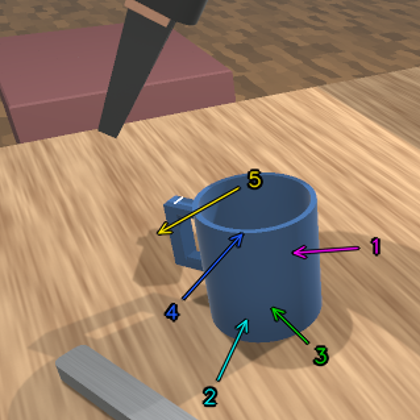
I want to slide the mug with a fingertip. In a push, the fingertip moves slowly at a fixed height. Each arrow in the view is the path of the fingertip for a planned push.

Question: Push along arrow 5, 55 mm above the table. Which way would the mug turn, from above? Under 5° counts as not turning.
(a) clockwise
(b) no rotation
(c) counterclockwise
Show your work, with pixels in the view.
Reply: The push goes from (238, 188) to (159, 232).
In the view, it goes mostly left.
The center of mass is at (253, 260). Projected to the push's height, it's at (250, 232).
The push's line passes above the center of mass.
Pushing left, above the center of mass, turns it counterclockwise.
Answer: c
